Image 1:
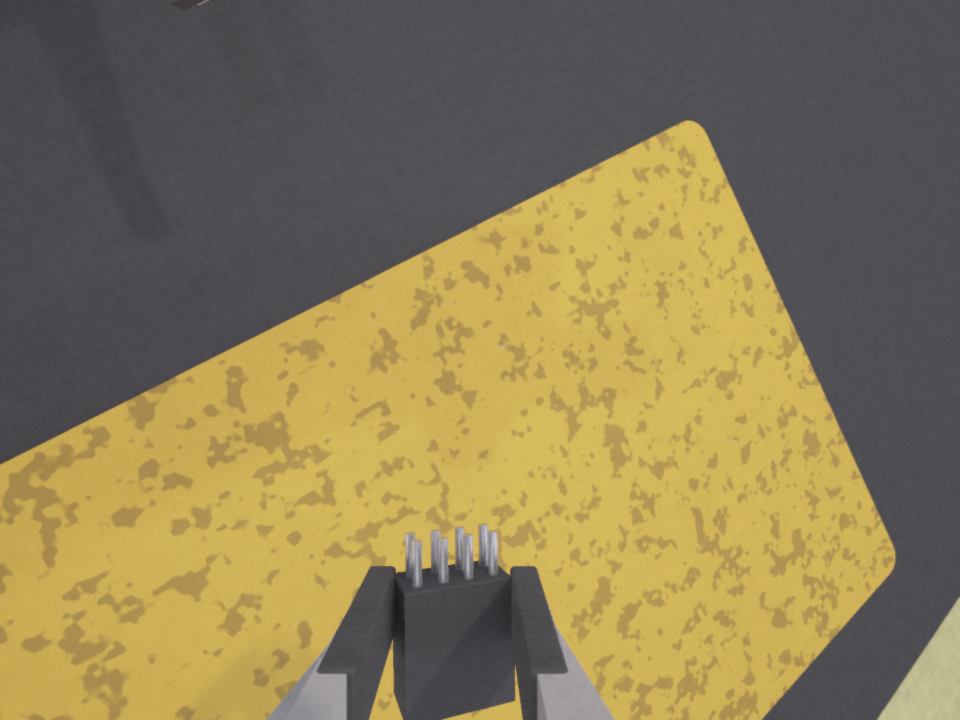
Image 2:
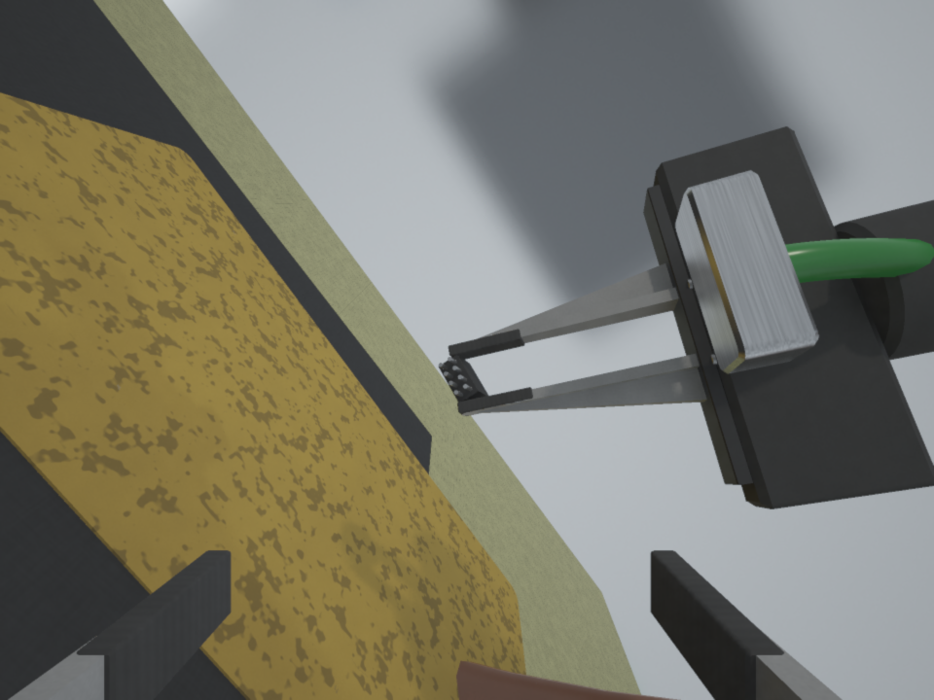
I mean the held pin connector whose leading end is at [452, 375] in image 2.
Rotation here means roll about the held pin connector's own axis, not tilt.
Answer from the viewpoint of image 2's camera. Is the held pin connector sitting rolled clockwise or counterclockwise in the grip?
Counterclockwise
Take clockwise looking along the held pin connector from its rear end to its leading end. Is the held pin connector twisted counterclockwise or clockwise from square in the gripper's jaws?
Clockwise
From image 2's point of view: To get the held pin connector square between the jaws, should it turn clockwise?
Yes
